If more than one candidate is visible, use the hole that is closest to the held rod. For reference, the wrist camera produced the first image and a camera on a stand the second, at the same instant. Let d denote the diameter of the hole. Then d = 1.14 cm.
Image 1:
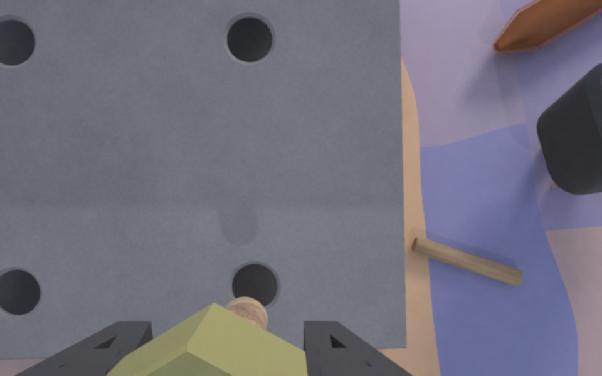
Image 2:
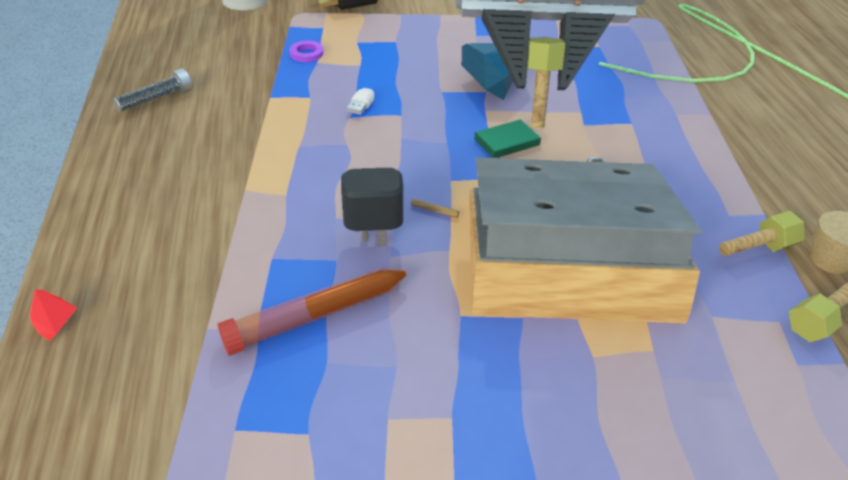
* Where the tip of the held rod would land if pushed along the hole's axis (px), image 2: (533, 167)
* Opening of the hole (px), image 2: (533, 167)
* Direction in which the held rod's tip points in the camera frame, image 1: [-0.03, 0.00, 1.00]
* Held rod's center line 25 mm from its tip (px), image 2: (541, 88)
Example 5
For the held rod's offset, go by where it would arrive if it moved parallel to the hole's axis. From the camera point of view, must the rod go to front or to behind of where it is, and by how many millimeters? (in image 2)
To front, 1 mm
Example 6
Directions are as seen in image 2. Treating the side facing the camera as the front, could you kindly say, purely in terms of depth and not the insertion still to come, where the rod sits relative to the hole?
Behind it
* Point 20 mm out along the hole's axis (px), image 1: (247, 306)
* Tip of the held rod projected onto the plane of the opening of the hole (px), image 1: (254, 291)
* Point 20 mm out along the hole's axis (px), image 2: (536, 138)
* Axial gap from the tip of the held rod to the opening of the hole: 28 mm
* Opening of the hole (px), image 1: (254, 287)
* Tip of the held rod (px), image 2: (537, 126)
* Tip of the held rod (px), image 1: (244, 320)
